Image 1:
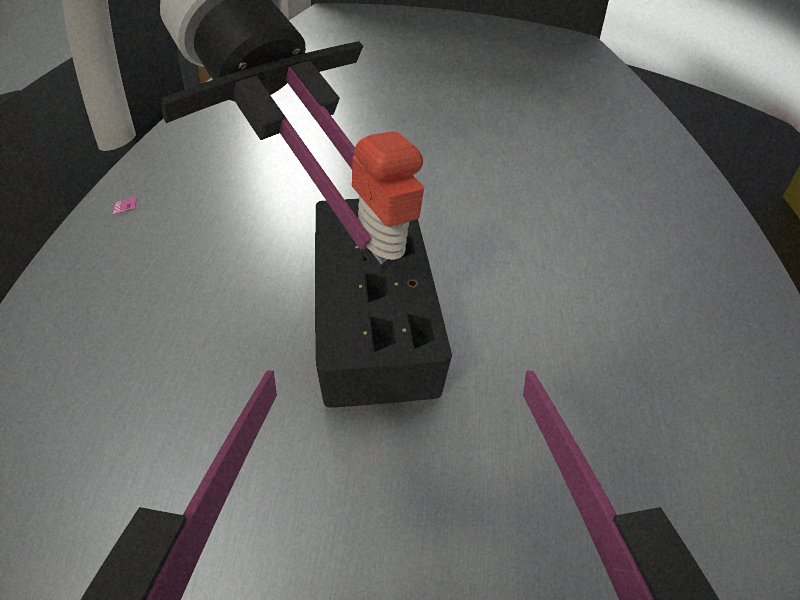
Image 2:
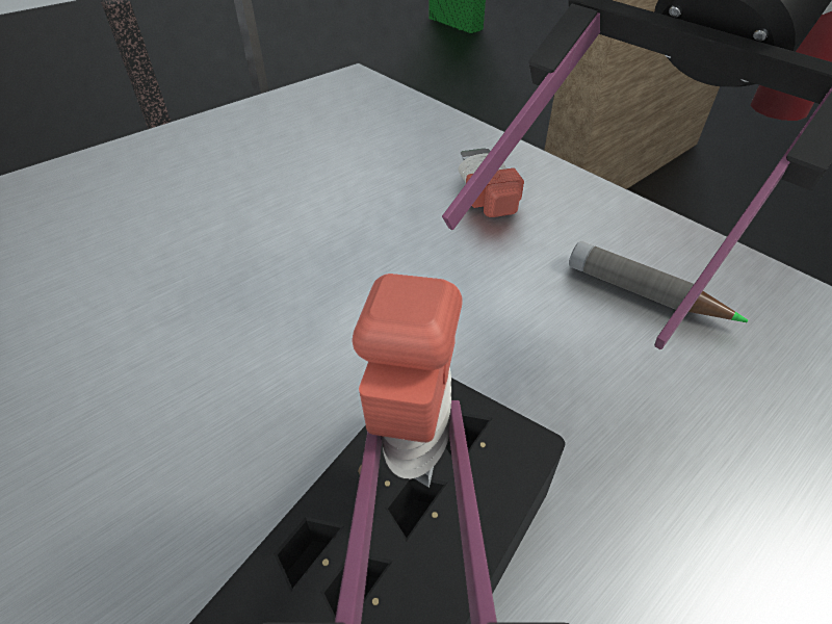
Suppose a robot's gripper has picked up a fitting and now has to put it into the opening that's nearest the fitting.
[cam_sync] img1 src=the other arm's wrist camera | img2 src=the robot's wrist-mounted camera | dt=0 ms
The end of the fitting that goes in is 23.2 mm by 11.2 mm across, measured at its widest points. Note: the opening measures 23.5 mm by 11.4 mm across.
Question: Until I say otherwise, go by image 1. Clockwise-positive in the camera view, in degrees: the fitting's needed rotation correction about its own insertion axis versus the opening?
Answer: 22°
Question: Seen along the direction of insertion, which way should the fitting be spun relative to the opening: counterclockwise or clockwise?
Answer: It should be spun clockwise.
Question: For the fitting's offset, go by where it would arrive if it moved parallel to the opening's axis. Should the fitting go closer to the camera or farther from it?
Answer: Farther
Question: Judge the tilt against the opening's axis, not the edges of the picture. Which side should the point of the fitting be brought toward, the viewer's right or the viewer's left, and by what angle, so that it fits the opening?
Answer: The viewer's right, 3°
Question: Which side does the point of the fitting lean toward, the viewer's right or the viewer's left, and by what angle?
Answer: The viewer's left, 3°
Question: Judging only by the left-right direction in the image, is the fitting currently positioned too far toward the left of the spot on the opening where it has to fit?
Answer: No
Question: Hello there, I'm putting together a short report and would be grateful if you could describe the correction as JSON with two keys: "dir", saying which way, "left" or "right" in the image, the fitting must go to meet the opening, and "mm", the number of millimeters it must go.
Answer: {"dir": "left", "mm": 0.7}
